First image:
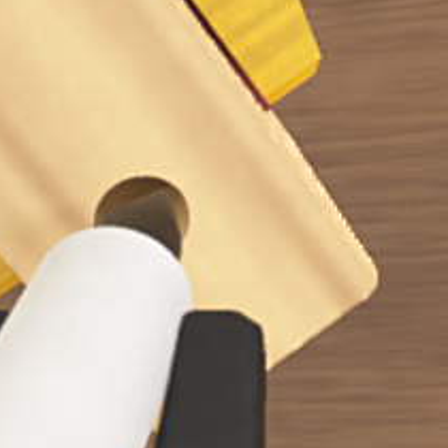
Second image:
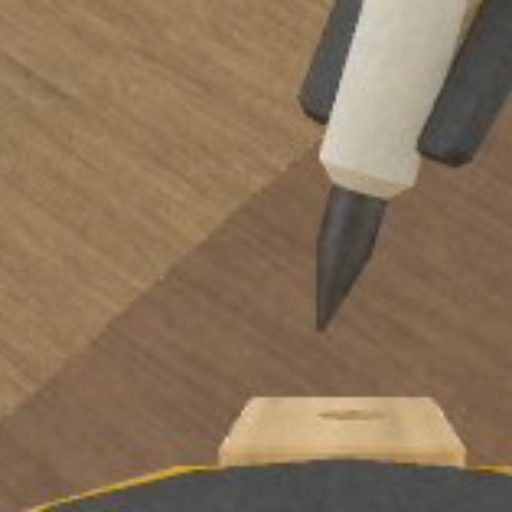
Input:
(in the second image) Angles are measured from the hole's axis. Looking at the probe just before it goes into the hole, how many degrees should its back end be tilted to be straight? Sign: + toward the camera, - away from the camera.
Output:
-9°

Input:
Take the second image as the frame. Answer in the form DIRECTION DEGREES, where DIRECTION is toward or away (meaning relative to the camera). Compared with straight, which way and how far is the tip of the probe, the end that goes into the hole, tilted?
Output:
away 9

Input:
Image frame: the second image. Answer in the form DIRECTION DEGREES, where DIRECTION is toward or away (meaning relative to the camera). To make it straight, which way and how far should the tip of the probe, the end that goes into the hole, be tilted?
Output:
toward 9

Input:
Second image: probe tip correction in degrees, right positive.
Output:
16

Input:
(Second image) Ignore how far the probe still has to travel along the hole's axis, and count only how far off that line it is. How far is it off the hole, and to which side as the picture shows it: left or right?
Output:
3.5 mm to the left

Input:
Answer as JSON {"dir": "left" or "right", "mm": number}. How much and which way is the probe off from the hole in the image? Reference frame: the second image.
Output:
{"dir": "left", "mm": 3.5}

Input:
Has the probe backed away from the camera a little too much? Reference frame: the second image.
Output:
No

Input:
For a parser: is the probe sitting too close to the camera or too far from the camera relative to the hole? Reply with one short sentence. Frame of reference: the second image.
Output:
It is too close to the camera.

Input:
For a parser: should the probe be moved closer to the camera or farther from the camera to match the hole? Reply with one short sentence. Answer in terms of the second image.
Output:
It should be moved farther from the camera.
